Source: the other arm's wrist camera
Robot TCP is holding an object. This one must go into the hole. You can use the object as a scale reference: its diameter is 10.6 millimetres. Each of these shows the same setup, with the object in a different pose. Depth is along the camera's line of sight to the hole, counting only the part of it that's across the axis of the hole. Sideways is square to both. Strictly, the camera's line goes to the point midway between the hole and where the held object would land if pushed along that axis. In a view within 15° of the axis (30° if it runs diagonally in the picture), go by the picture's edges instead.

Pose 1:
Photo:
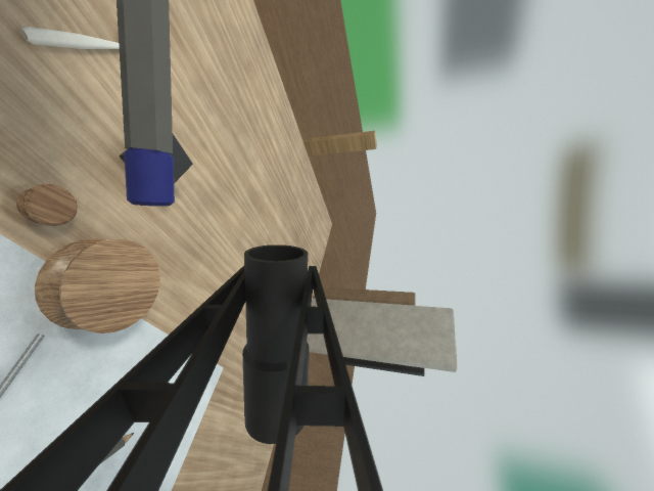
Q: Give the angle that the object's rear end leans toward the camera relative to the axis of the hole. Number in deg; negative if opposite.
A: -3
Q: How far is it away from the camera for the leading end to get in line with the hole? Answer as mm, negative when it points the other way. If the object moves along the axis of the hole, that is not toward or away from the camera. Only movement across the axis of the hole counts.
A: 0
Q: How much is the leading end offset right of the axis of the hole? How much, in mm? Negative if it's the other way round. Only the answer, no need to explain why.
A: -33
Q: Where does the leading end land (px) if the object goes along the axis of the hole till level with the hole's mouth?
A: (157, 259)
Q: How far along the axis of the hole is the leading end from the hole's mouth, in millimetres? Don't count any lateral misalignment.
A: 15 mm

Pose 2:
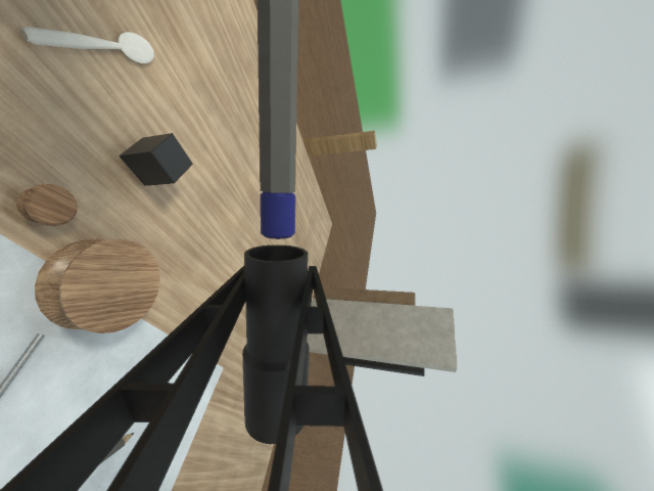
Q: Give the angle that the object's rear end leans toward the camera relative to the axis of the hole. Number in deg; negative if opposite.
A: 0
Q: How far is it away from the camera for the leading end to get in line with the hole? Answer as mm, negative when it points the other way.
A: 2
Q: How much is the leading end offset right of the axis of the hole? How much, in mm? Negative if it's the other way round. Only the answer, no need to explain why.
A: 0
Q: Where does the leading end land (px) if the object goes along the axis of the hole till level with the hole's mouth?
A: (277, 254)
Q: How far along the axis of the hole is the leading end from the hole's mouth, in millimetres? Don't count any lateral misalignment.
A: 6 mm

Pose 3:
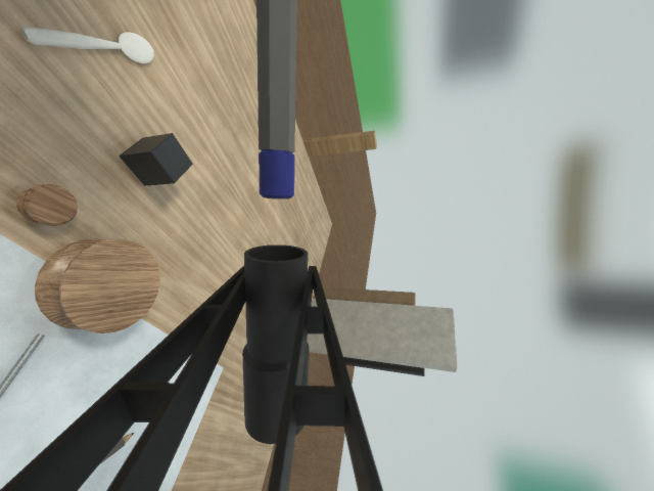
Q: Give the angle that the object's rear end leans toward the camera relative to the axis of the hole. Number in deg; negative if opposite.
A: 0
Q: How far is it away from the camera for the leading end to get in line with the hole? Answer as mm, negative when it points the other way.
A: 0
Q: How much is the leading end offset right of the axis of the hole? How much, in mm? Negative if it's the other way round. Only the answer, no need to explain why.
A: 0
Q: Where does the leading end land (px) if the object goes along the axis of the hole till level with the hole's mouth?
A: (276, 252)
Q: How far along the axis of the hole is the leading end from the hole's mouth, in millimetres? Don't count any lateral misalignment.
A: 18 mm

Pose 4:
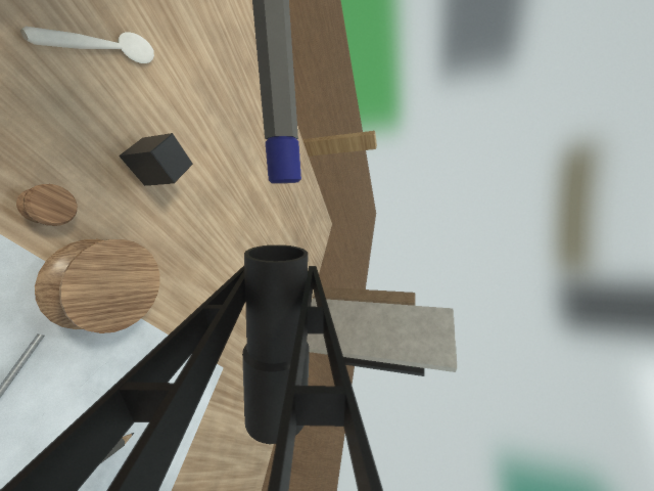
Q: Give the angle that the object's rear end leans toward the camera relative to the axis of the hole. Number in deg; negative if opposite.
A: -4
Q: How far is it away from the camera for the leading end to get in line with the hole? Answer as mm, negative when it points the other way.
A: -6
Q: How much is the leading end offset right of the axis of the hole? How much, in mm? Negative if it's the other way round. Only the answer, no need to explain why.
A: 3
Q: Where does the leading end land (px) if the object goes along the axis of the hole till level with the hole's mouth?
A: (284, 248)
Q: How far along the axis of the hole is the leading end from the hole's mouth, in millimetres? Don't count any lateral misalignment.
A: 22 mm
